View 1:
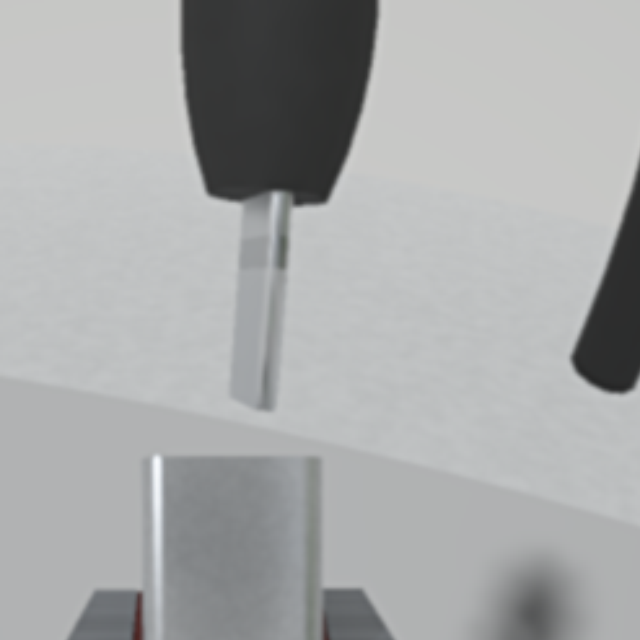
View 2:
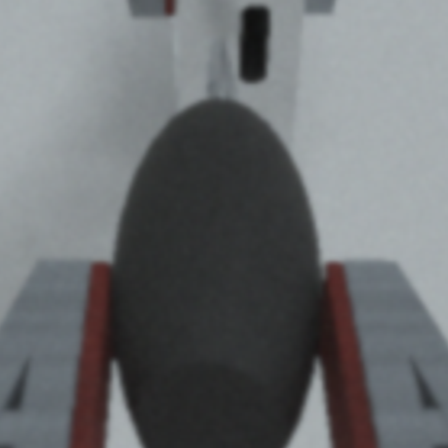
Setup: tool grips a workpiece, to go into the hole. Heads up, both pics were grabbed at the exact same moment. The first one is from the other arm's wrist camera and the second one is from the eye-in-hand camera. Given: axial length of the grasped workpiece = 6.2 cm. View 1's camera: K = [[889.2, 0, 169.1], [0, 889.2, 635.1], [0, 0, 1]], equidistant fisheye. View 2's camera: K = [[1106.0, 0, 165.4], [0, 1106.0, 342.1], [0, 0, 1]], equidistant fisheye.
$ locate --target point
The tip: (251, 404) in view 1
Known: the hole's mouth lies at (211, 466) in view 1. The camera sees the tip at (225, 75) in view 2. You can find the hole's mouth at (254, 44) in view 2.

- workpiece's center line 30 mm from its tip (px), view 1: (273, 97)
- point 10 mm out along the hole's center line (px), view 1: (209, 363)
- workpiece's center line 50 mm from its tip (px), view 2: (216, 330)
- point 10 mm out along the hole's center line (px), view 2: (261, 96)
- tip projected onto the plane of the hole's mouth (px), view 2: (222, 45)
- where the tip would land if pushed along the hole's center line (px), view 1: (252, 466)
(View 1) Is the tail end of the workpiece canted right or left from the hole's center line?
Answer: right
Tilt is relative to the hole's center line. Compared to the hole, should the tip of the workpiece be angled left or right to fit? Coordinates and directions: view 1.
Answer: Right.
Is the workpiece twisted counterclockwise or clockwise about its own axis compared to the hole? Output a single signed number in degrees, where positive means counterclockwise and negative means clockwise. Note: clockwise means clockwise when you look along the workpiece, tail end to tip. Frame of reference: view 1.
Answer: 13
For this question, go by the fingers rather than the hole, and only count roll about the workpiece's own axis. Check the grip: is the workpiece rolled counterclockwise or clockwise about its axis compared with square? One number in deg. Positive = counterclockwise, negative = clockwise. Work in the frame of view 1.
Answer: 13
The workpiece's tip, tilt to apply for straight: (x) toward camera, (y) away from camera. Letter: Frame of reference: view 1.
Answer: x
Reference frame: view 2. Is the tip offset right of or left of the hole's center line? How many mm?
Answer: left, 3.9 mm
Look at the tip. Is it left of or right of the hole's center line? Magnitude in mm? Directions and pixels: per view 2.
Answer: left, 3.9 mm
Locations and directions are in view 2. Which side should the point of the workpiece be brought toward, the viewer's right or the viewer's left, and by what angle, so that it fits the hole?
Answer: The viewer's left, 3°
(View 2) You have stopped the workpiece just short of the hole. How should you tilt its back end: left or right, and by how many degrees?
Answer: Right, 3°
